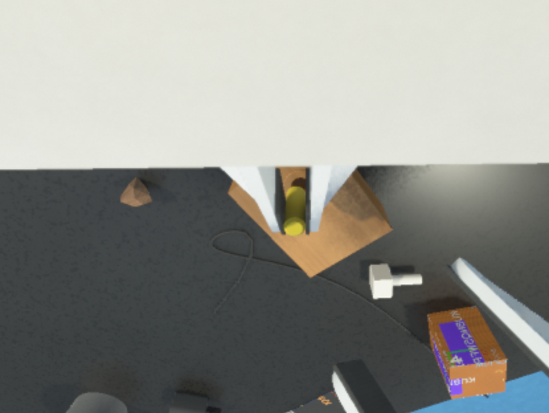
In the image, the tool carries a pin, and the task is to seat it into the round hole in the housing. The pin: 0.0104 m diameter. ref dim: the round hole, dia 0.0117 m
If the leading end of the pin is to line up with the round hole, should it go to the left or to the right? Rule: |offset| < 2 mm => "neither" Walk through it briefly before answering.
Tip at (296, 193), round hole at (300, 186)
Gap along the axis ≈ 9.1 mm
Pushed straight in, it lands at (296, 186)
Its miss has a component of 4.5 px to the left
Scale that way ≈ 1.74 px/mm
Offset = 4.5 / 1.74 = 2.6 mm
=> Right

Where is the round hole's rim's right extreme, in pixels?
(310, 187)

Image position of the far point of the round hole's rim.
(300, 195)

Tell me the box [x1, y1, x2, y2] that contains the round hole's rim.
[290, 177, 310, 195]

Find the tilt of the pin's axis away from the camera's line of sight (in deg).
28 degrees
